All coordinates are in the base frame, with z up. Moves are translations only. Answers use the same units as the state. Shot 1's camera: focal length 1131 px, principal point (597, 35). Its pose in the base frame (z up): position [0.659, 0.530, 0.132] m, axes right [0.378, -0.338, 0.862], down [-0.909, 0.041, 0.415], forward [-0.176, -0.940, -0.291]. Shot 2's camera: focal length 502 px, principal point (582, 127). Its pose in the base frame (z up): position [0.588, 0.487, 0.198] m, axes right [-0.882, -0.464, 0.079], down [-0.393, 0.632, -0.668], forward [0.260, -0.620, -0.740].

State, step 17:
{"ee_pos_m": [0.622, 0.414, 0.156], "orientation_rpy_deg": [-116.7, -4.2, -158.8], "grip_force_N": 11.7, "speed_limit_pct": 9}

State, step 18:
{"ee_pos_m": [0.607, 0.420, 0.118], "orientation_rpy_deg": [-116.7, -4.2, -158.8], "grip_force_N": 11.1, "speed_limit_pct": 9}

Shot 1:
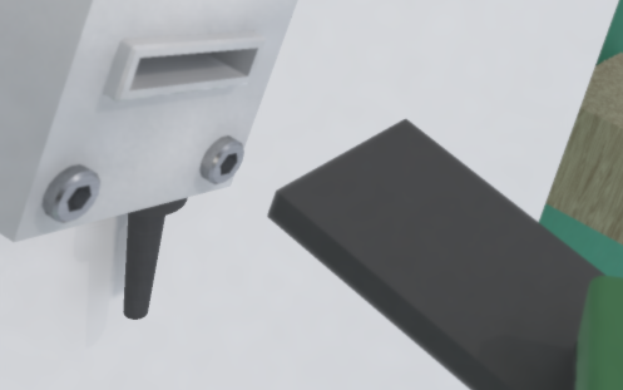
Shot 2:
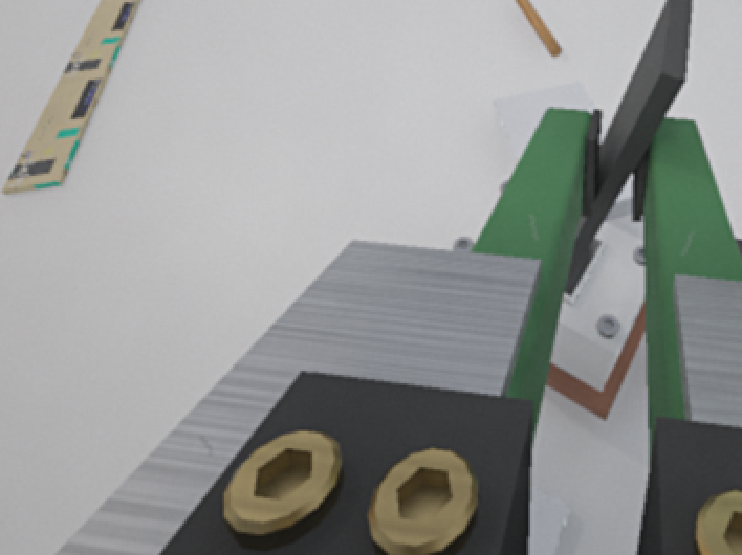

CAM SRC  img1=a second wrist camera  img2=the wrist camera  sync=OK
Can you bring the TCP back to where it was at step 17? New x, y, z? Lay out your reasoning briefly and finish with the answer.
Now at [0.607, 0.420, 0.118]
Move by [0.015, -0.006, 0.038]
x: 0.607 + 0.015 = 0.622
y: 0.420 - 0.006 = 0.414
z: 0.118 + 0.038 = 0.156
Answer: [0.622, 0.414, 0.156]
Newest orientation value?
[-116.7, -4.2, -158.8]
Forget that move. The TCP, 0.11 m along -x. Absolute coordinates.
[0.497, 0.420, 0.118]
